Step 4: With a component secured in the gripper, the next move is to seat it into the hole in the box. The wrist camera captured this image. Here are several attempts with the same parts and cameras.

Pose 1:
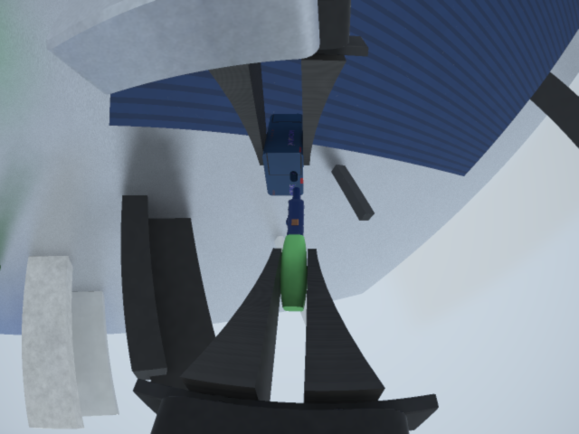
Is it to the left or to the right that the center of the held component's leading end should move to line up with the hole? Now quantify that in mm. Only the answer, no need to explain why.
2.5 mm left
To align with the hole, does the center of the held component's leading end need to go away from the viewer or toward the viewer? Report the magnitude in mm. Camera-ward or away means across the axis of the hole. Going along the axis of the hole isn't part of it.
13.5 mm away

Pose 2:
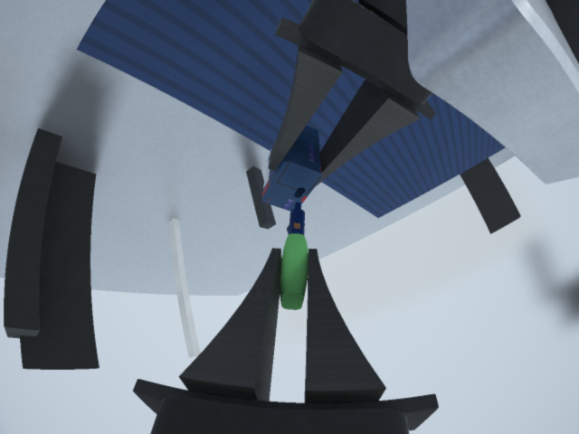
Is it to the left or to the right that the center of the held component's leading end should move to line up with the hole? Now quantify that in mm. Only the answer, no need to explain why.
1.0 mm right
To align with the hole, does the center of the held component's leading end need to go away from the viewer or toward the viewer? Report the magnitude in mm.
1.9 mm toward
